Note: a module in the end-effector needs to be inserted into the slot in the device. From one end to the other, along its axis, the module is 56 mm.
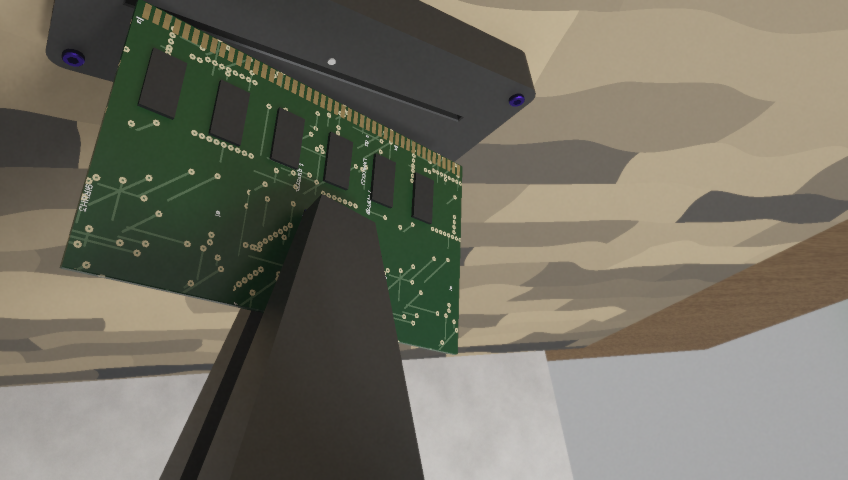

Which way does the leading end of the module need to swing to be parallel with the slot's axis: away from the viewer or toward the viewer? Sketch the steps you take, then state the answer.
If it were straight, the module would be seen about 52° from end-on
It's seen about 56° from end-on
Its tail end leans 56 - 52 = 4° away from the viewer, so its leading end points toward the viewer
=> away
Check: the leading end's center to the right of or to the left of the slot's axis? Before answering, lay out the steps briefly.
Leading end at x=331, y=100, slot at x=323, y=70
Gap along the axis ≈ 10.7 mm
Pushed straight in, it lands at x=328, y=66
Its miss has a component of 5.4 px to the right
Scale that way ≈ 3.89 px/mm
Offset = 5.4 / 3.89 = 1.4 mm
=> right
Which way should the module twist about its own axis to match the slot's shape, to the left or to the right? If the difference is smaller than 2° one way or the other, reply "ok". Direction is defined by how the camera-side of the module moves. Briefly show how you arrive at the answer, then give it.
Across its leading end, its midline runs from x=149, y=5 to x=455, y=163
Matched to the slot, that would run from x=143, y=18 to x=466, y=158
So it's rolled about 6° to the right
=> left
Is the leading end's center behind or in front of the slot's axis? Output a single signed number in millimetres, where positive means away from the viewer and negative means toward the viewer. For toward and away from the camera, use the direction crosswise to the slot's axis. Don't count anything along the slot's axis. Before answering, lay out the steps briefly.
Leading end at x=331, y=100, slot at x=323, y=70
Gap along the axis ≈ 10.7 mm
Pushed straight in, it lands at x=328, y=66
Its miss has a component of 4.3 px toward the viewer
Scale that way ≈ 2.67 px/mm
Offset = 4.3 / 2.67 = 1.6 mm
=> -1.6
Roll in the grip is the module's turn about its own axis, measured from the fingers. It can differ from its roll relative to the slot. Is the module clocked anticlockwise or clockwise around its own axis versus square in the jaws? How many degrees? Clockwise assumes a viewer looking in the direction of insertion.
clockwise, 1°
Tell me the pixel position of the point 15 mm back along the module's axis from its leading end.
x=325, y=152
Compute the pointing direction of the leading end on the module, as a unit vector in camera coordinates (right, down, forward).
[0.05, -0.93, 0.36]
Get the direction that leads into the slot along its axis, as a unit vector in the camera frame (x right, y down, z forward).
[-0.13, -0.91, 0.40]
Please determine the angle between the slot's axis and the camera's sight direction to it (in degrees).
49°
